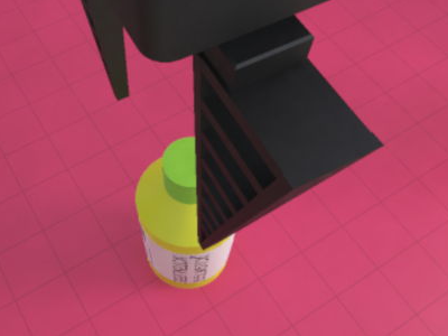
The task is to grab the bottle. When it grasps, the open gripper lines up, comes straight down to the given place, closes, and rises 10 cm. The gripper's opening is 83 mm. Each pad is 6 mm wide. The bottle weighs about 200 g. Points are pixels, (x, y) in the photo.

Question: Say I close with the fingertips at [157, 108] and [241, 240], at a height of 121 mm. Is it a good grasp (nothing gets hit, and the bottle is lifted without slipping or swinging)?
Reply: Yes
